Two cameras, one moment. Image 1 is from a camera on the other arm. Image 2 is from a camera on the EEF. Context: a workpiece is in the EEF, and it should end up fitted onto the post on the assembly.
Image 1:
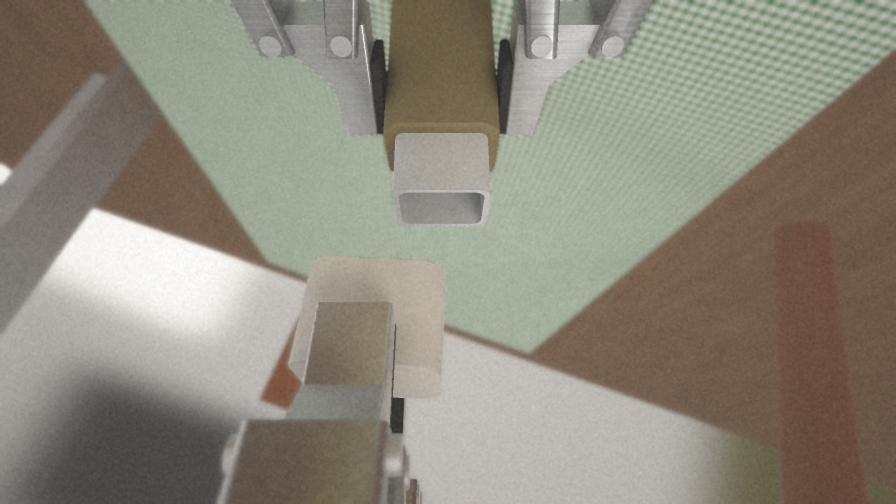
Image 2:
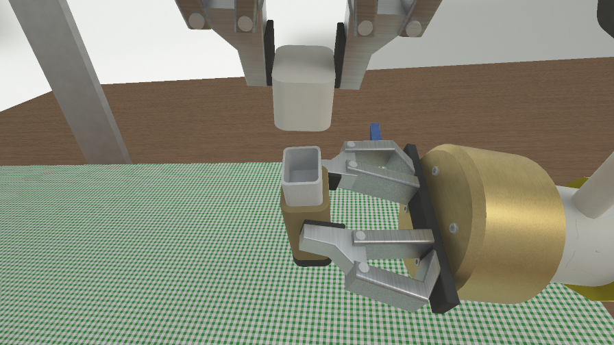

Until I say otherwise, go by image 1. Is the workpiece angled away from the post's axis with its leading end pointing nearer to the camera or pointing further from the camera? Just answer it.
Further

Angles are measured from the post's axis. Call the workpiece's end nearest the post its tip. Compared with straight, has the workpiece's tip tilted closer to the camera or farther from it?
Farther from the camera.

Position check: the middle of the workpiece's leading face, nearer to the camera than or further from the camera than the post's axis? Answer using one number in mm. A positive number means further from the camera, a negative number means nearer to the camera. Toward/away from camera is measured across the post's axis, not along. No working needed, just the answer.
-1.4

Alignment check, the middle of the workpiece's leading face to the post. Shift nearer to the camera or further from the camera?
Further

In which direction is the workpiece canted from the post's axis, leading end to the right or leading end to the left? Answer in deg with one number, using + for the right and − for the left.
3.7

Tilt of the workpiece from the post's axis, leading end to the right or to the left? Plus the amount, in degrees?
3.7° right
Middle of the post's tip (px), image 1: (441, 209)
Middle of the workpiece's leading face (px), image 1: (381, 283)
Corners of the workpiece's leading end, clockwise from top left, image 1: (305, 253), (446, 260), (445, 307), (328, 301)
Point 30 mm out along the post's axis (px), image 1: (441, 333)
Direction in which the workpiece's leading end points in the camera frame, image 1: [0.06, -0.86, 0.52]
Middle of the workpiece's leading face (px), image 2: (302, 110)
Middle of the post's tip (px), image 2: (301, 164)
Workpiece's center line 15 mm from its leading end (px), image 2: (303, 77)
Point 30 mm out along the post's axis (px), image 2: (293, 110)
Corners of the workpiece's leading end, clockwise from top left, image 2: (278, 90), (328, 92), (331, 132), (273, 130)
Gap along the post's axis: 19.5 mm
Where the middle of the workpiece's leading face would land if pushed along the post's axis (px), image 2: (306, 143)
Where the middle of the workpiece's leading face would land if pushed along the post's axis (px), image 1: (386, 204)

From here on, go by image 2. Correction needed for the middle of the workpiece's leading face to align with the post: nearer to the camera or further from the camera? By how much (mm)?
12.5 mm nearer

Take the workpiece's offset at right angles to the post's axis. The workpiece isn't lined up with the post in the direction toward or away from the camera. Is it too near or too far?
Too far

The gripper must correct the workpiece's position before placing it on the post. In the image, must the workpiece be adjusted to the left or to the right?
To the left

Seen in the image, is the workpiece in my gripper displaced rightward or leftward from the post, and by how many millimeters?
Rightward, 3.7 mm
